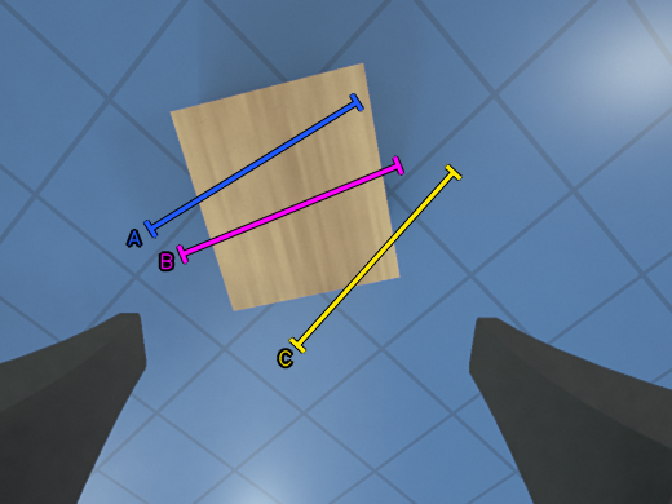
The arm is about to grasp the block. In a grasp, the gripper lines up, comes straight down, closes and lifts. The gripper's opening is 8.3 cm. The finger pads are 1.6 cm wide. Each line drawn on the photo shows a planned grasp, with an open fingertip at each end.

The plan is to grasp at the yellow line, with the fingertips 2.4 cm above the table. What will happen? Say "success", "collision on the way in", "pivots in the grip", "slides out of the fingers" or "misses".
slides out of the fingers
